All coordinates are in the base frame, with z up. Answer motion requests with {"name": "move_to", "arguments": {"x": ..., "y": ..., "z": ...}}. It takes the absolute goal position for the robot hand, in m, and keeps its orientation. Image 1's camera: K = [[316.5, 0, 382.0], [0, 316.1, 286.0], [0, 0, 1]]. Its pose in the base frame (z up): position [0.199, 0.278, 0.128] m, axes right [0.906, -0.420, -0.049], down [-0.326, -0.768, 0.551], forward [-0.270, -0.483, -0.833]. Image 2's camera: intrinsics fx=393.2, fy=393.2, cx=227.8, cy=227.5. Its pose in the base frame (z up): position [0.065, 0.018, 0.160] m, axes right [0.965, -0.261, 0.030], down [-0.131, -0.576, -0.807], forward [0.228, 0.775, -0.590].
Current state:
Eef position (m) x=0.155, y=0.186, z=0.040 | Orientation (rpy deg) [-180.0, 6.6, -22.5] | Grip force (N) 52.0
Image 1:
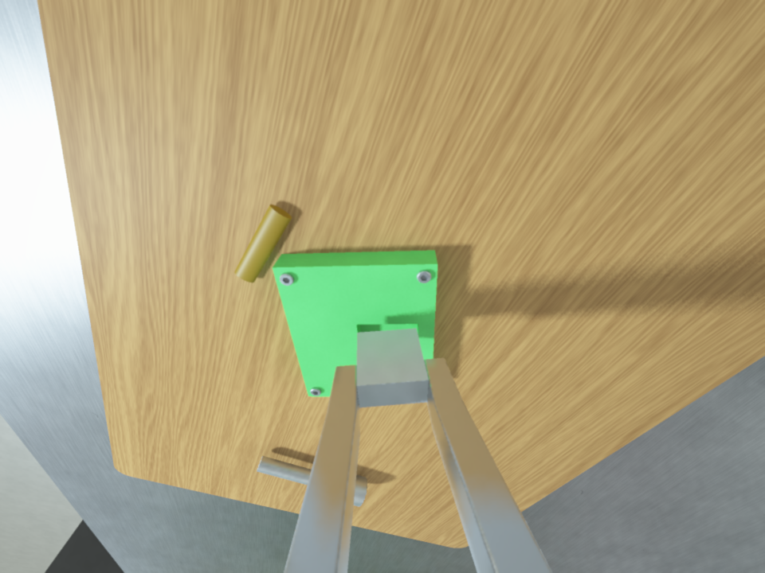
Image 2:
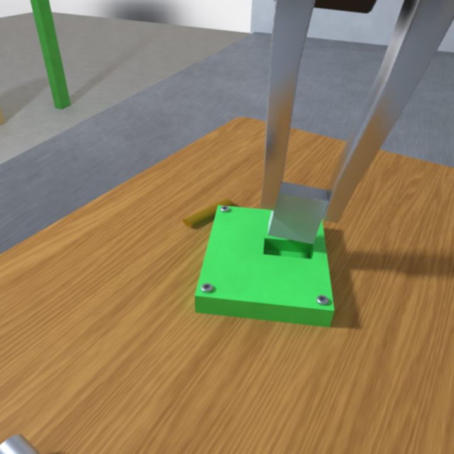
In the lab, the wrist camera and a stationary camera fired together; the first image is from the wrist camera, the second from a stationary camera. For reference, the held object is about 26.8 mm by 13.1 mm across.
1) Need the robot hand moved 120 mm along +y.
{"name": "move_to", "arguments": {"x": 0.155, "y": 0.306, "z": 0.040}}
